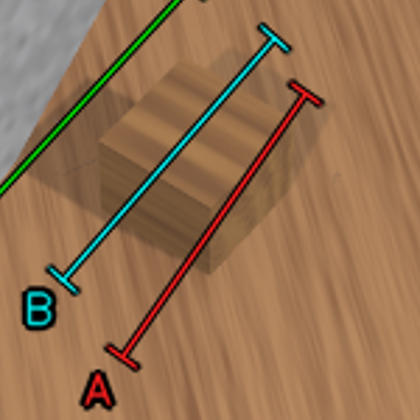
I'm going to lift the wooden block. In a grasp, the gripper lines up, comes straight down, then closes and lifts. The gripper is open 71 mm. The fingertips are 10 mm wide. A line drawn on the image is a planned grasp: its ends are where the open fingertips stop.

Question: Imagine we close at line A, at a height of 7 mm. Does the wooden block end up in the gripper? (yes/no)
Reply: yes
